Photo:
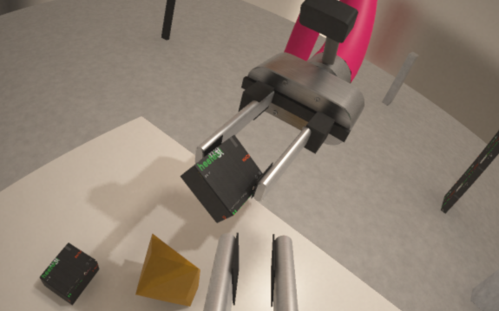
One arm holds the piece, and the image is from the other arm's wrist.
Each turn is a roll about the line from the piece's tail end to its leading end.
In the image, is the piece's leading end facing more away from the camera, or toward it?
toward
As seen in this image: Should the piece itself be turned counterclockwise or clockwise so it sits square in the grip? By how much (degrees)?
counterclockwise, 31°
